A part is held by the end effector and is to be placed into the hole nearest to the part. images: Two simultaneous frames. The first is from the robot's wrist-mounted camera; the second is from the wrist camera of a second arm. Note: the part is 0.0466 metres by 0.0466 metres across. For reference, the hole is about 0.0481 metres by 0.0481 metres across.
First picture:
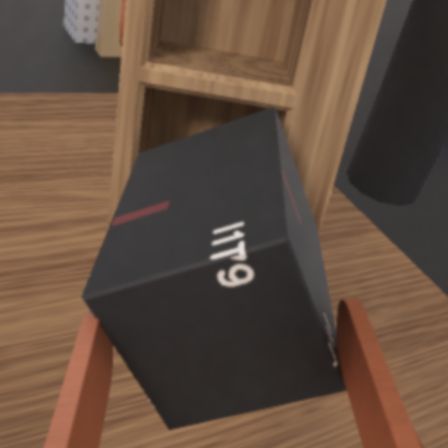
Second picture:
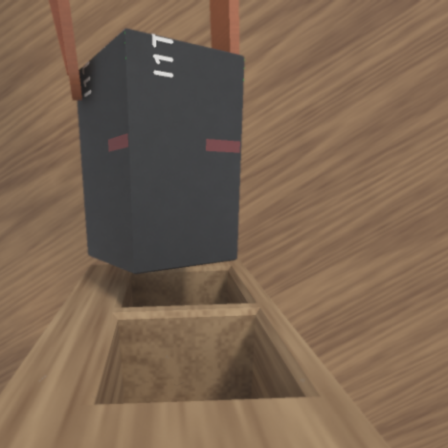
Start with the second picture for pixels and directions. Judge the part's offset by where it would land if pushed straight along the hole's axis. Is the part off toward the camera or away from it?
away
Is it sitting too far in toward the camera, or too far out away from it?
Too far out away from it
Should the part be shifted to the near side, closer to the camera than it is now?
Yes
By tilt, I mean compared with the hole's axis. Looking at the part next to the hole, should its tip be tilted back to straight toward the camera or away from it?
Its tip should be tilted back away from the camera.
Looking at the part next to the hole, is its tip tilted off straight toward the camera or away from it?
Its tip is tilted off toward the camera.
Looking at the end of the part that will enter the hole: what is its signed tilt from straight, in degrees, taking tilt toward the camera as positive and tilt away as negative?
4.2°
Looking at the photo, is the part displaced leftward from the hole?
Yes
